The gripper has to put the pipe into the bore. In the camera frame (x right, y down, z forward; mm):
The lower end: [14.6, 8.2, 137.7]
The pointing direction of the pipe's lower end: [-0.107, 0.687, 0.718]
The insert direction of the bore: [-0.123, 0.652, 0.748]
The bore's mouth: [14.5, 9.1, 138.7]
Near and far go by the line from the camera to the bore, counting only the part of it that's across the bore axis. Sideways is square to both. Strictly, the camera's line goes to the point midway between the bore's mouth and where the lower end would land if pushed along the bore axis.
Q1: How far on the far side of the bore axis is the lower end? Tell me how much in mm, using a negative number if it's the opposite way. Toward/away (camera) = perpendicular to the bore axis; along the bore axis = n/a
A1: 0.1
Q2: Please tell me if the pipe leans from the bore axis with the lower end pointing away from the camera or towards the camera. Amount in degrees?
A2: towards, 2.2 degrees
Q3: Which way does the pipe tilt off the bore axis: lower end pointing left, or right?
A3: right
